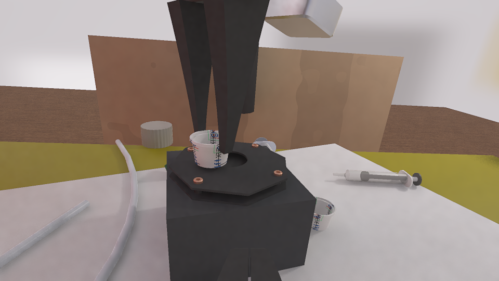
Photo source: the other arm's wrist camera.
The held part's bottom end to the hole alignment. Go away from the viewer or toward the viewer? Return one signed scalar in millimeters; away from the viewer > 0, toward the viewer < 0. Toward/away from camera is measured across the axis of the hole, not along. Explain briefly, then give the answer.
Lower end at (211,160), hole at (228,158)
Gap along the axis ≈ 3.3 mm
Pushed straight in, it lands at (211,164)
Its miss has a component of 6.7 px toward the viewer
Scale that way ≈ 0.56 px/mm
Offset = 6.7 / 0.56 = 12.0 mm
Answer: +12.0
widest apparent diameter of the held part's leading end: 32 px
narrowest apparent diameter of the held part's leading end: 14 px
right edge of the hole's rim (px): (247,158)
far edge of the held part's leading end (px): (211,154)
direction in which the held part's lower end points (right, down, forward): [-0.06, 0.93, 0.35]
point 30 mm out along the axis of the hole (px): (229,122)
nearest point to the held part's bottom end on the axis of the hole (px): (228,154)
